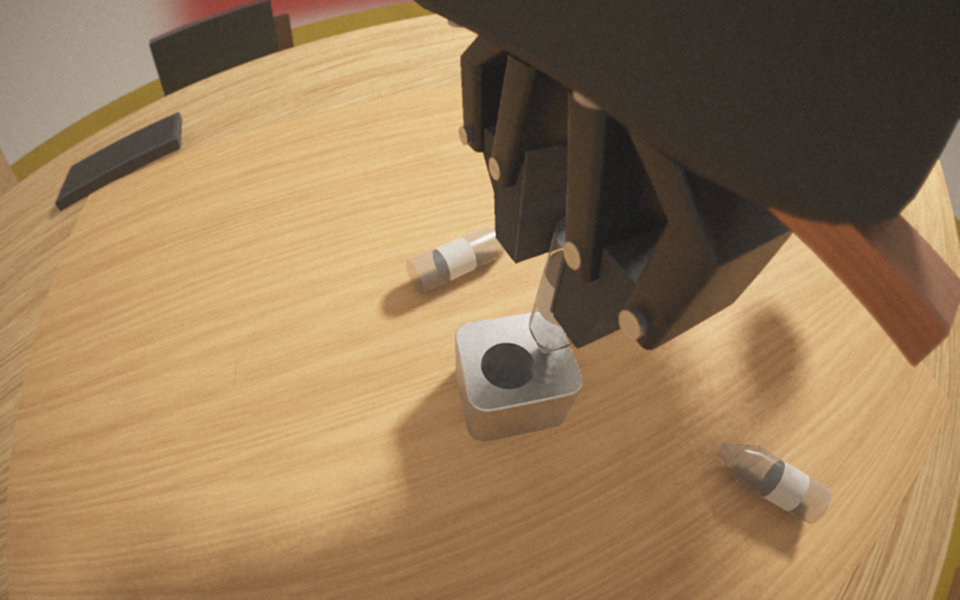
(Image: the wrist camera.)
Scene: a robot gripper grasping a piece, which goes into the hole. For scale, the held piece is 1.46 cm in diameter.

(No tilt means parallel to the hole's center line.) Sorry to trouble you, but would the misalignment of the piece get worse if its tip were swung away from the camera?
Yes

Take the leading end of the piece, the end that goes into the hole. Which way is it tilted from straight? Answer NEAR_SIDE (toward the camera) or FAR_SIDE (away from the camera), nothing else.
FAR_SIDE

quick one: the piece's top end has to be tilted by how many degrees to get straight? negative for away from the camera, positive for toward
-5°

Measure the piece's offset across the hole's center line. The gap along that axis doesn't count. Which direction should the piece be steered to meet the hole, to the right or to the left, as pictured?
It should be steered to the left.

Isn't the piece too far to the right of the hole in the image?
Yes

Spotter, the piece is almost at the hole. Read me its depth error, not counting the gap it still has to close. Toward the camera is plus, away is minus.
-8.7 mm

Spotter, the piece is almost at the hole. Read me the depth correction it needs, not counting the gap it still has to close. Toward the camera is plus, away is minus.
+8.7 mm

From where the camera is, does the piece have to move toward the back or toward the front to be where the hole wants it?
front

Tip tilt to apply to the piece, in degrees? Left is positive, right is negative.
-3°

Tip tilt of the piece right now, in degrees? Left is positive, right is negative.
+3°
